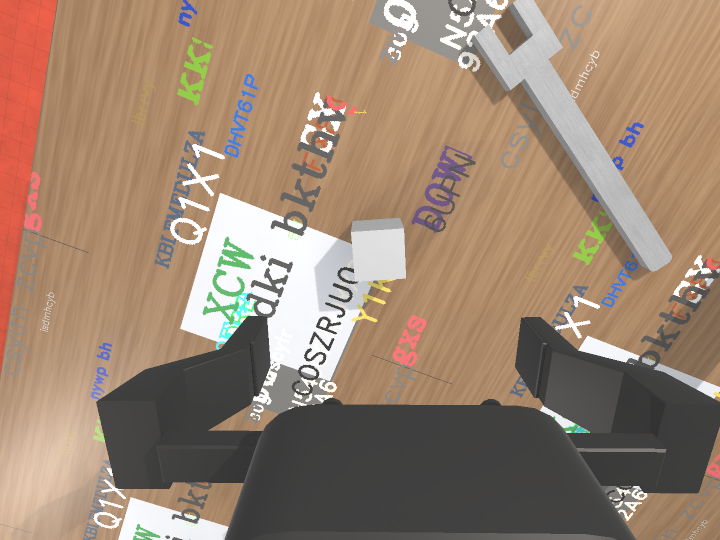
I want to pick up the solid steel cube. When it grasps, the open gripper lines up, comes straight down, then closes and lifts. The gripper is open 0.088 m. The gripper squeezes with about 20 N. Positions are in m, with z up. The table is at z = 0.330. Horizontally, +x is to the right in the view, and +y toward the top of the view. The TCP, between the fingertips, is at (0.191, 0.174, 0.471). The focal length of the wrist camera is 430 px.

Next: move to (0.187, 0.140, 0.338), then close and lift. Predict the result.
The fingers miss it, and close on air.

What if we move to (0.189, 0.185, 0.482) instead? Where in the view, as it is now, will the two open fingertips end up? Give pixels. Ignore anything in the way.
(252, 324) and (526, 325)

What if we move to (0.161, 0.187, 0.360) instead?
(257, 232) and (406, 233)
